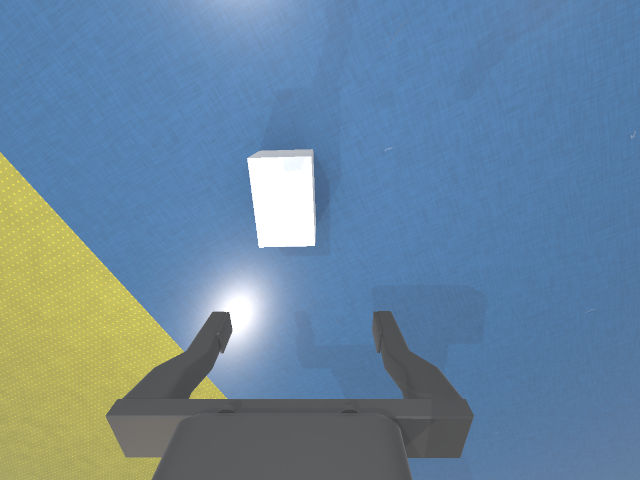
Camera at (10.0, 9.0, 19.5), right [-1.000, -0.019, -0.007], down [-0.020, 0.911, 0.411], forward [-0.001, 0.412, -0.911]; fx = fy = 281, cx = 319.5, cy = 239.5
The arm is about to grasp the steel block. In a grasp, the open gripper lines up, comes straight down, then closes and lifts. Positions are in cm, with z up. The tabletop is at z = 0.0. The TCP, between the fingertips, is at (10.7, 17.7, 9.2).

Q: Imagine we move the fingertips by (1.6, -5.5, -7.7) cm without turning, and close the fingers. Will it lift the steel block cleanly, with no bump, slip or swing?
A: Yes.
